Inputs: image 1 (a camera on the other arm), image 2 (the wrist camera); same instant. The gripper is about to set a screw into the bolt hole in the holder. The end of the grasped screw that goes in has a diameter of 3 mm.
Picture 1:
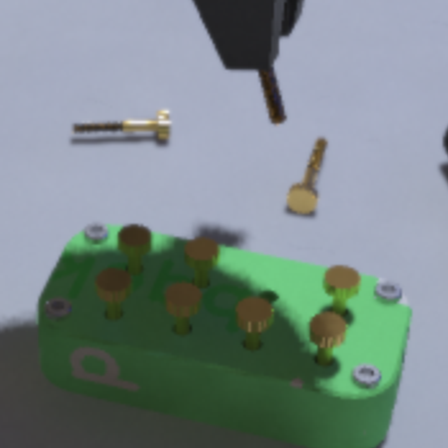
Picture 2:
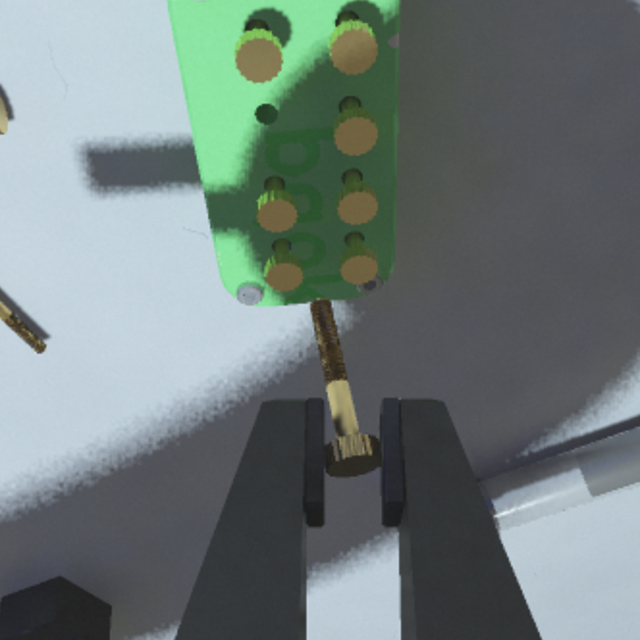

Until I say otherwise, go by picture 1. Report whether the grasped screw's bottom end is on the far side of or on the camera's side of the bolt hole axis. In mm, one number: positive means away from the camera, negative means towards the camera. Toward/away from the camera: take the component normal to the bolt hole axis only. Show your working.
Picture 1: tip at (278, 119), bolt hole at (268, 296)
Picture 2: tip at (320, 304), bolt hole at (266, 114)
Let g be the gap along the axis, d the offset away from picture 1's camera, and s the offset to the right in picture 1
s ≈ -0.8 mm
In picture 1 it looks 31.6 mm out along the axis: 0.74 g + 0.67 d = 31.6
In picture 2 it looks 5.1 mm across the axis (right is positive): -0.98 d - 0.2 s = 5.1
Solving: g = 47.3 mm, d = -5.0 mm
So: -5.0
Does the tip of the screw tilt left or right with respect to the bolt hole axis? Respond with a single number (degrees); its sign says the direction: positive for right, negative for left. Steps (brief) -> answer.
Tip at (278, 119)
10 mm back along its center line: (267, 74)
If it were straight, that would be at (282, 73)
The difference has a component of 14.7 px left
At about 5.74 px/mm, that's 14.7 / 5.74 = 2.6 mm
Its tail end leans asin(2.6 / 10) = 15° that way, so its tip points right
So: 15
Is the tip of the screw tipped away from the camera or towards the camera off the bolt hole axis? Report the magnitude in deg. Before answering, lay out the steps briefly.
Tip at (278, 119)
10 mm back along its center line: (267, 74)
If it were straight, that would be at (282, 73)
The difference has a component of 1.3 px towards the camera
At about 3.22 px/mm, that's 1.3 / 3.22 = 0.4 mm
Its tail end leans asin(0.4 / 10) = 2° that way, so its tip points away from the camera
So: away, 2°
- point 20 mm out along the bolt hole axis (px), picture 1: (274, 220)
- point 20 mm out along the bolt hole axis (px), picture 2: (272, 185)
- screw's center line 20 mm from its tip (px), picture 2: (348, 438)
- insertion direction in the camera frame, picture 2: [-0.09, -0.78, 0.62]
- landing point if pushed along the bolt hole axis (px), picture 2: (296, 111)
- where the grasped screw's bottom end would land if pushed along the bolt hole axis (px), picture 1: (263, 313)
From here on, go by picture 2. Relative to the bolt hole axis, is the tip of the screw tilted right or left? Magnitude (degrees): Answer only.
left, 5°
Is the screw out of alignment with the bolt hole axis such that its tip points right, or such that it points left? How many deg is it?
left, 5°
